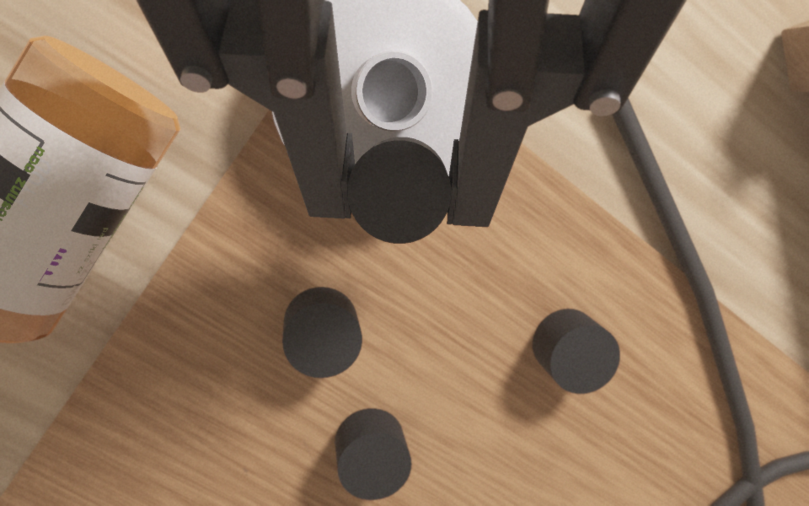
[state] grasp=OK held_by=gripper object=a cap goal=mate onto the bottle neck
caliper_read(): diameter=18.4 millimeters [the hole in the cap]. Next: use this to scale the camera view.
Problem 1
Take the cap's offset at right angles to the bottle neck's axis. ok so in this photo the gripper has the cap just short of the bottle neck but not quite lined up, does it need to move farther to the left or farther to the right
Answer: farther to the left
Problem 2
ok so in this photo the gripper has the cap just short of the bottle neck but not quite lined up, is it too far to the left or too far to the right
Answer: too far to the right
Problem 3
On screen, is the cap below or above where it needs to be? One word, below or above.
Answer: below
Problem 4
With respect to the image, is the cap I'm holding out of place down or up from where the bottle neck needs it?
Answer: down
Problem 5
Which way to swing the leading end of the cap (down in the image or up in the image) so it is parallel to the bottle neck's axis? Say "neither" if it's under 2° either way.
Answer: neither
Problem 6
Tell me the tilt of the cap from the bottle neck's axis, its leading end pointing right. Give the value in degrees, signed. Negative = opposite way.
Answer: +10
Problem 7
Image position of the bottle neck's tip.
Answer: (394, 91)
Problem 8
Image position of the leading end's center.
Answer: (401, 184)
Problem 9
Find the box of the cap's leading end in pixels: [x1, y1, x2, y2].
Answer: [355, 136, 448, 230]
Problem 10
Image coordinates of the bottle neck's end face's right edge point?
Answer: (433, 91)
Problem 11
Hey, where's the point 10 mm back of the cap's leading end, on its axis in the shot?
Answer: (400, 189)
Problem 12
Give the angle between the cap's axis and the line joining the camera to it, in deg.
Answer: 7
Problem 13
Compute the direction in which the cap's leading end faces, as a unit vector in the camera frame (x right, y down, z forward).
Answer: [0.03, -0.22, 0.98]
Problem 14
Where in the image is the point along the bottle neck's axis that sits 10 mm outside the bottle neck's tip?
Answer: (401, 91)
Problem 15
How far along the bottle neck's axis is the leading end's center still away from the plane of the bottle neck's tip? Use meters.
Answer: Hard to tell when looking along the axis: probably 0.0000 to 0.0080 m. A side view would settle it.
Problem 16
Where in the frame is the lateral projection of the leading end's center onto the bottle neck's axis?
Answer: (396, 91)
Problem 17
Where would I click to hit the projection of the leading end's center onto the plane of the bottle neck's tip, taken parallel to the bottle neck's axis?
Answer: (399, 182)
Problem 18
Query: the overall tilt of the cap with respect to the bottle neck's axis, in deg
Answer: 10
